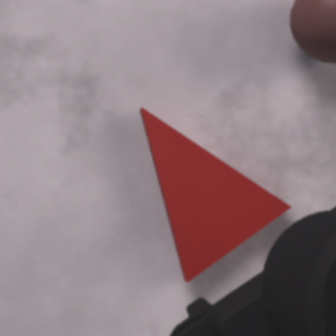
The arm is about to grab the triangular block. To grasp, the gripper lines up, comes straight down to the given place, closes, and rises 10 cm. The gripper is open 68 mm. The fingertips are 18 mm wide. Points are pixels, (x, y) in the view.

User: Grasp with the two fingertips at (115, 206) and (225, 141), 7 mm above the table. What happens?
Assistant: It's held firmly, and lifts cleanly.
